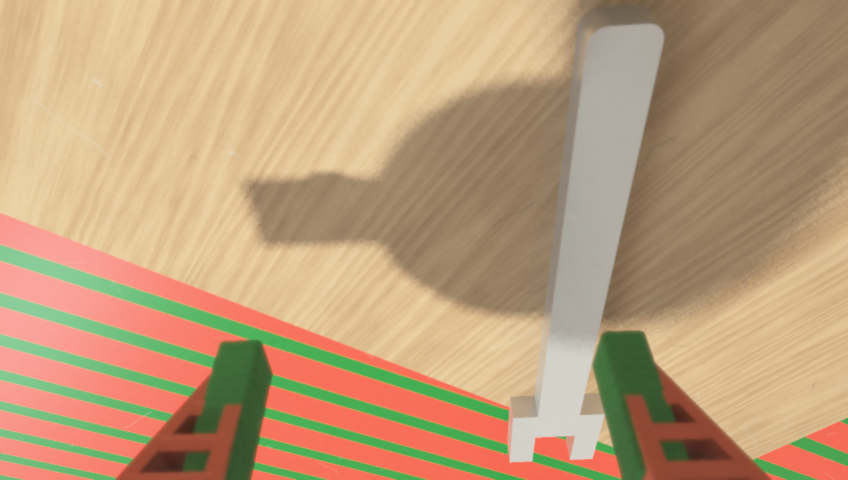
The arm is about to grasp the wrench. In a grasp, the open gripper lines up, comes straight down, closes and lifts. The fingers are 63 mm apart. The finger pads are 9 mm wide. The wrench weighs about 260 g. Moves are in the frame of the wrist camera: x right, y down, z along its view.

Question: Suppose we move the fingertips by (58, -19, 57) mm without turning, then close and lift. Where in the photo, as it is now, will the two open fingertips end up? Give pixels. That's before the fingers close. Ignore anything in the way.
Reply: (522, 251) and (741, 245)

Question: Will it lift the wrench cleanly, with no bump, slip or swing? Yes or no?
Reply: Yes
